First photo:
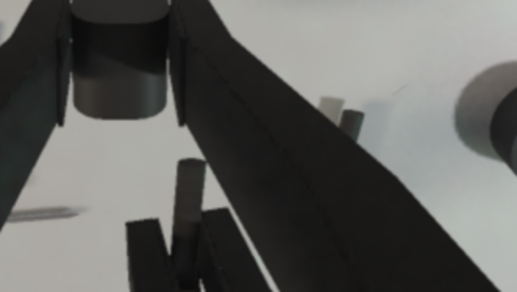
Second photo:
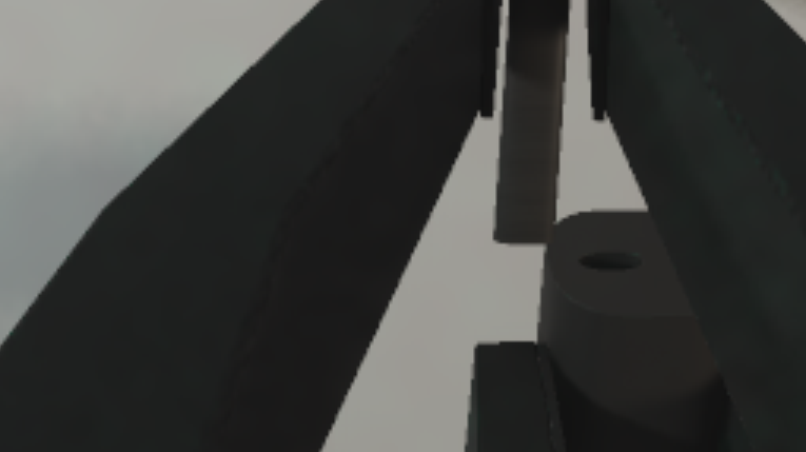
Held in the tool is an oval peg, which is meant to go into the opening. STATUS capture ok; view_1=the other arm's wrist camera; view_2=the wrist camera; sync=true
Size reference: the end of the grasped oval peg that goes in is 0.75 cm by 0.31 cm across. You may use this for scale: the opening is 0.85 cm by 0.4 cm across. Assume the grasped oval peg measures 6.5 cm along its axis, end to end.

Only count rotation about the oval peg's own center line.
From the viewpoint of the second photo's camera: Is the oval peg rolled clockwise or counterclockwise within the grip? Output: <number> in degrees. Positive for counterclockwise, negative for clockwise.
8
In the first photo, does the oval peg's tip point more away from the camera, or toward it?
Toward
